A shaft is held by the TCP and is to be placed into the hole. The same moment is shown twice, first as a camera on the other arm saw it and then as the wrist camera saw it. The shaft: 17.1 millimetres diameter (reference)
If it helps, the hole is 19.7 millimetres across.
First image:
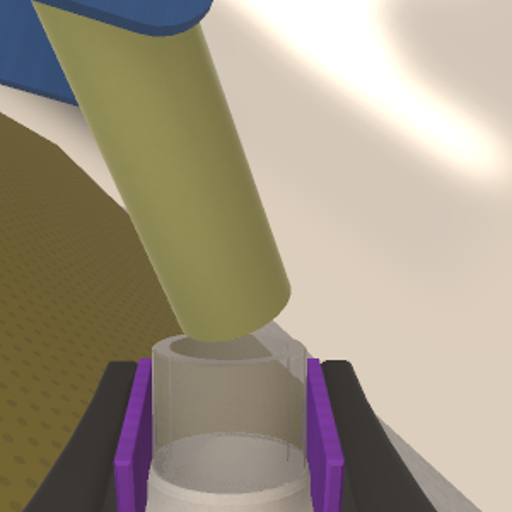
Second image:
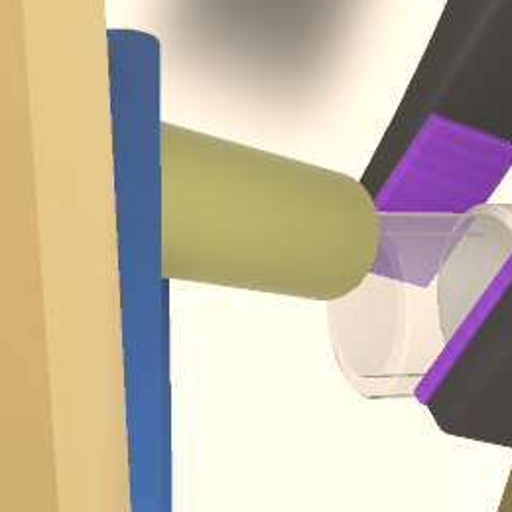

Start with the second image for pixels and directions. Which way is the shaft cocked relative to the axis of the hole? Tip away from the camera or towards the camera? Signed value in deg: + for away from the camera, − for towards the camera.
30
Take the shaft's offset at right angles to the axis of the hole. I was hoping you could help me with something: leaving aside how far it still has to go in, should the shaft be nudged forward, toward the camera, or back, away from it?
back
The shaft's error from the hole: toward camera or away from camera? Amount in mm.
Toward camera, 7 mm.
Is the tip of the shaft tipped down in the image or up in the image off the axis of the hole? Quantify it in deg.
Down, 6°
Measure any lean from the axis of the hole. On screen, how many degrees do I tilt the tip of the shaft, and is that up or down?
6°, up
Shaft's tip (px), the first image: (234, 303)
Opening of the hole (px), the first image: (229, 345)
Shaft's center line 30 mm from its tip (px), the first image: (158, 112)
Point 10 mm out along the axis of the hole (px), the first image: (229, 284)
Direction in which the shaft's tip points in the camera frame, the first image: [0.32, 0.83, 0.46]
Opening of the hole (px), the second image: (363, 303)
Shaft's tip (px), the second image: (324, 234)
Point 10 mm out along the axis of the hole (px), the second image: (297, 304)
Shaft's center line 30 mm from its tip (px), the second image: (174, 202)
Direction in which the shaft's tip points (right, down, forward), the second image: [0.65, 0.26, 0.72]
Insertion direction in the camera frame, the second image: [0.94, 0.07, 0.32]
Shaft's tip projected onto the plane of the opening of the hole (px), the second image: (383, 235)
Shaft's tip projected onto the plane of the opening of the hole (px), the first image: (234, 362)
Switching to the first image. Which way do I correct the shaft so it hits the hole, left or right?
left
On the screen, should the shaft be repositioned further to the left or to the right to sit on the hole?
It should be repositioned further to the left.
